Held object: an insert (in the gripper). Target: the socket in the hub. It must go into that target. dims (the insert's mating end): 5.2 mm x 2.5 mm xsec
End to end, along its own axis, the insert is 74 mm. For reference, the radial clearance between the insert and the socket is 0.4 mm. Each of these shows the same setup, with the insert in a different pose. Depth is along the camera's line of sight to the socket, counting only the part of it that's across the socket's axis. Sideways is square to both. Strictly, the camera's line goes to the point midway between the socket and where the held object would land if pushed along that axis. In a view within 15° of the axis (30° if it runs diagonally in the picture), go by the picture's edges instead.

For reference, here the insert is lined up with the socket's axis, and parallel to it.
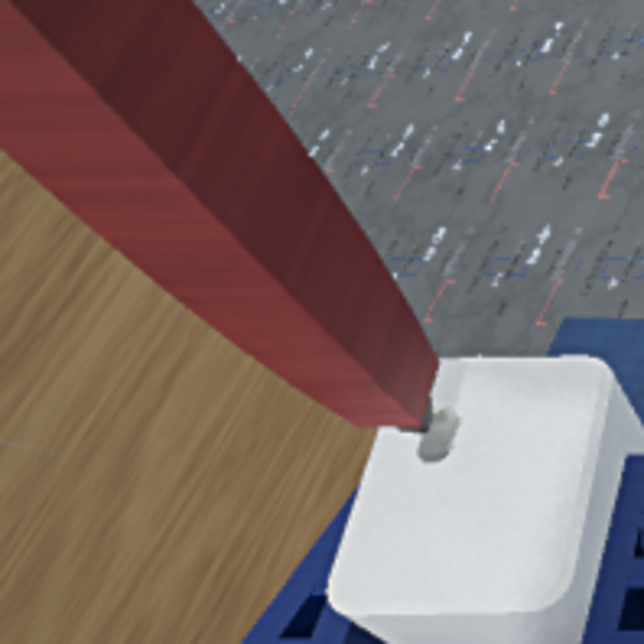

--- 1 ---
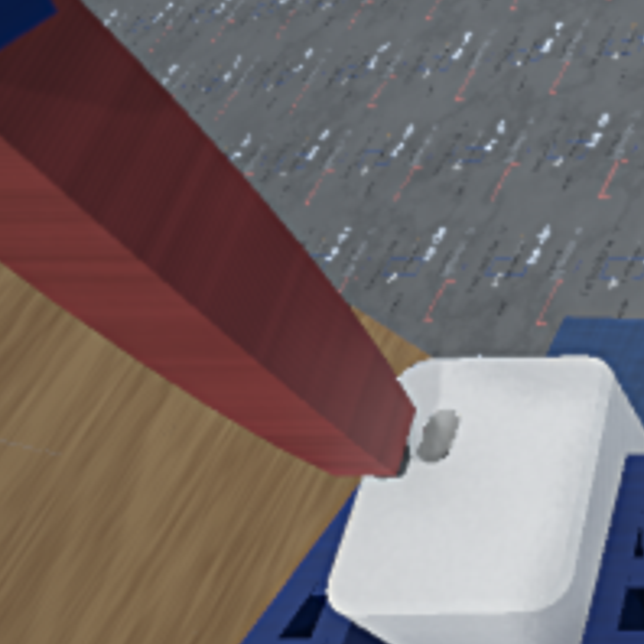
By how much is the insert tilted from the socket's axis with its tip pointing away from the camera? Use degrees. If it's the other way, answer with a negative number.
+2

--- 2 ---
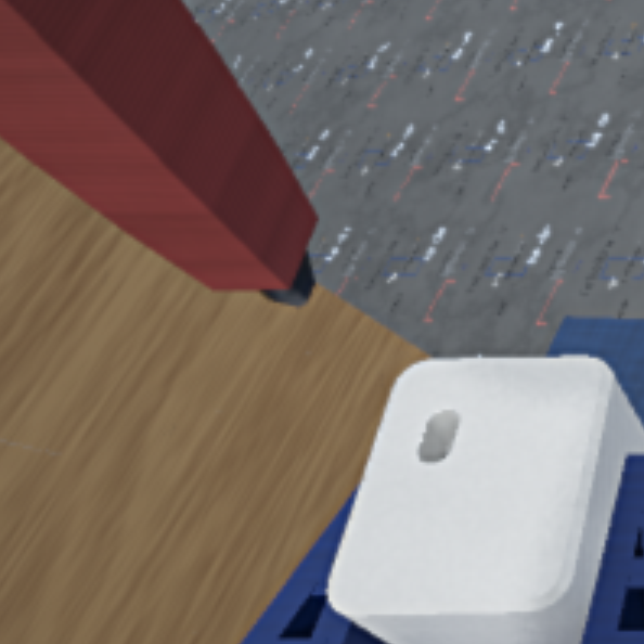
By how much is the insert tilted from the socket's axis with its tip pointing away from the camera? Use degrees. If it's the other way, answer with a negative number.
0
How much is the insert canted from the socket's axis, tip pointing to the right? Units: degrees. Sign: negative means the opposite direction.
0
